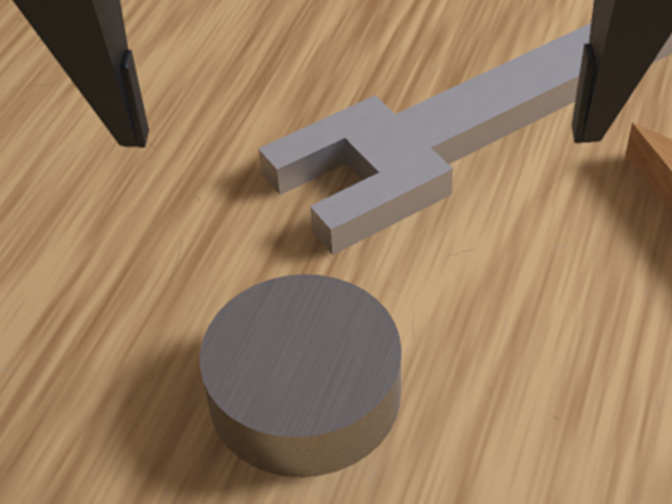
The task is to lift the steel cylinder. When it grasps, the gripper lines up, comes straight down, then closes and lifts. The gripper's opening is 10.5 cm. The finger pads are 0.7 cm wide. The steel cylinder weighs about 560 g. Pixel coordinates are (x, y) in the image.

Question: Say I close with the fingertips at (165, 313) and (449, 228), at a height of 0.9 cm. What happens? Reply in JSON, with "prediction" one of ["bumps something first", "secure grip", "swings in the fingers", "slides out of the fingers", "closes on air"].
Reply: {"prediction": "closes on air"}
